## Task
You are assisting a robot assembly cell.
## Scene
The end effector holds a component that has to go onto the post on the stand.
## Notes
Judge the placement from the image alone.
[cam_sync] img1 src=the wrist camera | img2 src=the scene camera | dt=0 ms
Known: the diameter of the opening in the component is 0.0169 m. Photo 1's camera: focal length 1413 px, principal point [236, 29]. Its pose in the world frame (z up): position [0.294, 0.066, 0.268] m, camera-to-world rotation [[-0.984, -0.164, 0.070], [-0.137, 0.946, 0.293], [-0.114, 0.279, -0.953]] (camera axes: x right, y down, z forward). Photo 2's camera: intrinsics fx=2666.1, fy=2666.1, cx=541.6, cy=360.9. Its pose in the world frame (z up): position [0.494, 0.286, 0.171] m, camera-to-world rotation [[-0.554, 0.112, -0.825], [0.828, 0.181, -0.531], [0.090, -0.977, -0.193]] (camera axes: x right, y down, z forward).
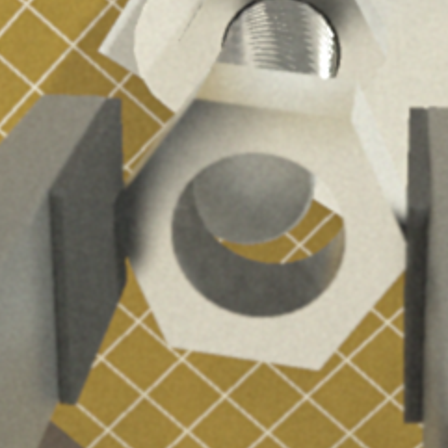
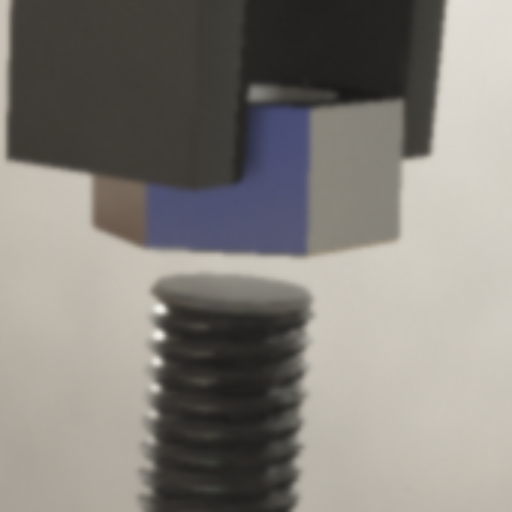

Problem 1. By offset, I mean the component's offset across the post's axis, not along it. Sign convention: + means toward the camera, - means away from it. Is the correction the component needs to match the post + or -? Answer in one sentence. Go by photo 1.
The correction is -.

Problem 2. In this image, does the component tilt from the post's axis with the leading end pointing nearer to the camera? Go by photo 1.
no

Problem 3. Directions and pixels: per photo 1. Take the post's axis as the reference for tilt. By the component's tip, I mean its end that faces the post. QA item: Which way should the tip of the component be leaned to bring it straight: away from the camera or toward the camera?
The tip should be leaned 3° toward the camera.

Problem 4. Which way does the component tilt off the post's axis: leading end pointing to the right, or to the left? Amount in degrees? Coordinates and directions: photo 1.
1° right

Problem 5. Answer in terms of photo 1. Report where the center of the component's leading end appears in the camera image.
[272, 187]

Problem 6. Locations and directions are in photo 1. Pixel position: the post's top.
[244, 180]

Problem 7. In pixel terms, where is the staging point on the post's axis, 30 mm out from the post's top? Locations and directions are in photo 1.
[206, 310]

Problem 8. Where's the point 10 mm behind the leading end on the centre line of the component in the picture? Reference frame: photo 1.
[261, 222]

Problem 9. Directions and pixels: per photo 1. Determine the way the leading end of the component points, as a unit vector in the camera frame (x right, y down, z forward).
[0.13, -0.23, 0.96]

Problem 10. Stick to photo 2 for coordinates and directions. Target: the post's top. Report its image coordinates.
[233, 287]

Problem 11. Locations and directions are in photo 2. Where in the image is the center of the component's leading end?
[245, 235]

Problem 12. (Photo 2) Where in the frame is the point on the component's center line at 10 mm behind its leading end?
[247, 130]

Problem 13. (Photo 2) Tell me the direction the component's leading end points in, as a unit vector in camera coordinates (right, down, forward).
[-0.04, 0.98, 0.18]

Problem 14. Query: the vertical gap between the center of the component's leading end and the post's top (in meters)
0.005

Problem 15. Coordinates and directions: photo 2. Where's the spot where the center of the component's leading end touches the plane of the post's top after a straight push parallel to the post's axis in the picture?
[242, 281]

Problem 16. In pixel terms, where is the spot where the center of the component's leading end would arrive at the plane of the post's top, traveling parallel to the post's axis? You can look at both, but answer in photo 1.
[276, 171]

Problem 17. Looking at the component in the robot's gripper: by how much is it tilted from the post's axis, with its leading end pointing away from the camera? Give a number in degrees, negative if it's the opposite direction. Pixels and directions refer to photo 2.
-1

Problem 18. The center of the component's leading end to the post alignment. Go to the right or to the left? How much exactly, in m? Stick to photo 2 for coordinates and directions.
0.001 m left

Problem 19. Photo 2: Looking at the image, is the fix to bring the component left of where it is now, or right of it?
The fix is to bring it left.
